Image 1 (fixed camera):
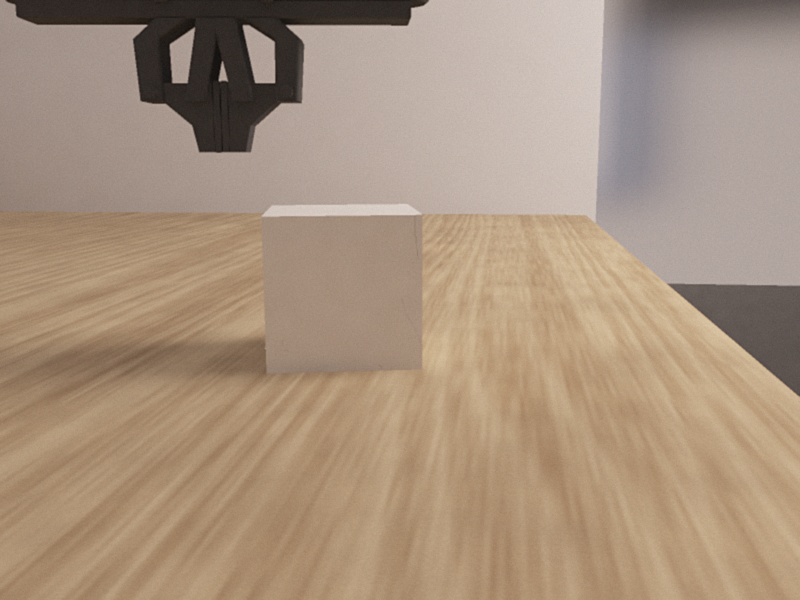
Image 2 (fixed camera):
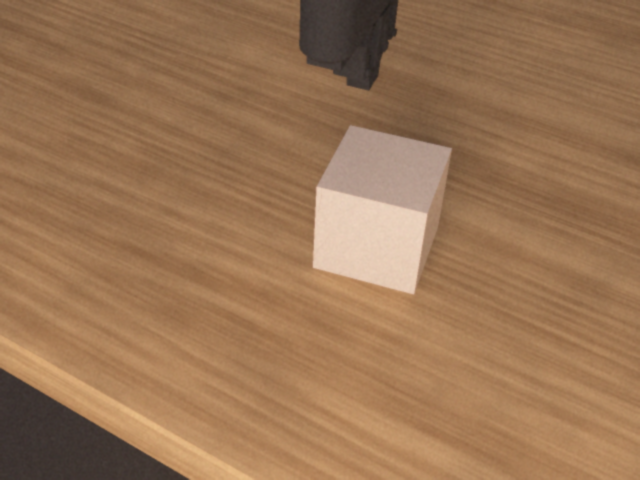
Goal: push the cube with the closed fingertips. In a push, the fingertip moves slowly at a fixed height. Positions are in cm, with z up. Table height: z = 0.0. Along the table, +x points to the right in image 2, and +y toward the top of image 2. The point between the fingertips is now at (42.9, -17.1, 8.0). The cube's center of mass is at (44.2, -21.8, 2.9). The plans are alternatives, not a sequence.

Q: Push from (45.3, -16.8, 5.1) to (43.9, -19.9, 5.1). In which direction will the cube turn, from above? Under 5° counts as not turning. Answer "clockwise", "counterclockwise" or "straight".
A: counterclockwise

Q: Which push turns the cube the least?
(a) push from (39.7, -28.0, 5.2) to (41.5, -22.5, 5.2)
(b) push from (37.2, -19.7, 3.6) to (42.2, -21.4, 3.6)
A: (b)

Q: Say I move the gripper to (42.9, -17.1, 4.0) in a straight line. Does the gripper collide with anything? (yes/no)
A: yes

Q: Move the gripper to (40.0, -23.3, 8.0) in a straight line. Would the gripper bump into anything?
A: No.
